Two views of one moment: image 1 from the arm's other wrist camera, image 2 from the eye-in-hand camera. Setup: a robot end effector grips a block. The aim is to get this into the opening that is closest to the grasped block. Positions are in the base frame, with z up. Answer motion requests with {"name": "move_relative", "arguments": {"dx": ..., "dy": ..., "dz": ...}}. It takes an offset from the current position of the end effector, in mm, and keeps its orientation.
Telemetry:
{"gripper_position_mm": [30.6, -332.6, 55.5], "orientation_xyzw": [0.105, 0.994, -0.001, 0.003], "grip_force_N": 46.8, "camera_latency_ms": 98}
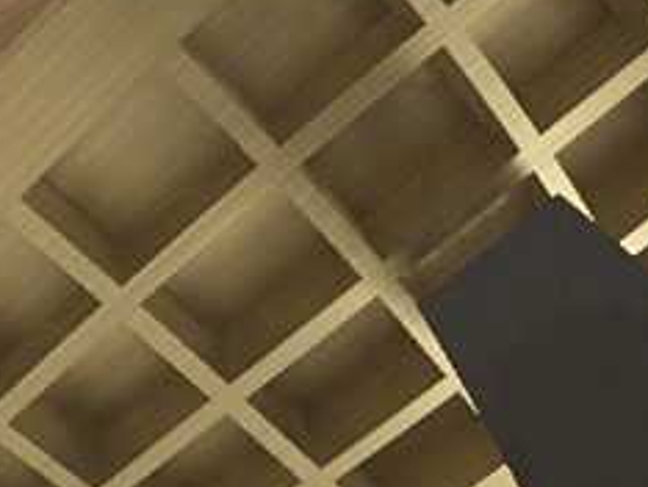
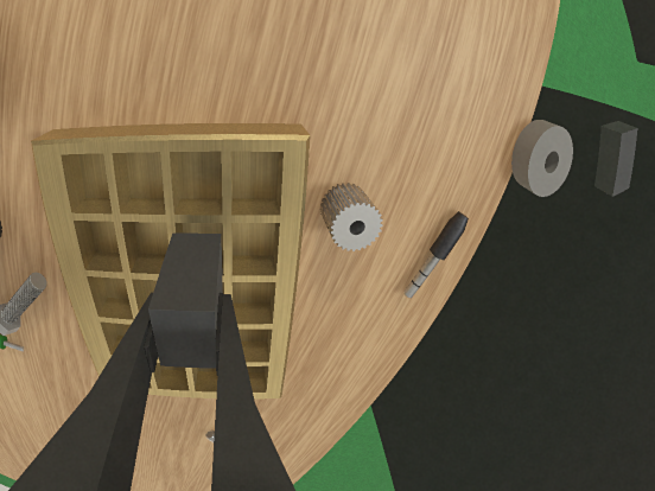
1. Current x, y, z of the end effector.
[30.6, -332.6, 55.5]
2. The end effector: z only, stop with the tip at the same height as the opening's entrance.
{"name": "move_relative", "arguments": {"dx": 0.0, "dy": 0.0, "dz": -8.1}}
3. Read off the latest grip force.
46.8 N
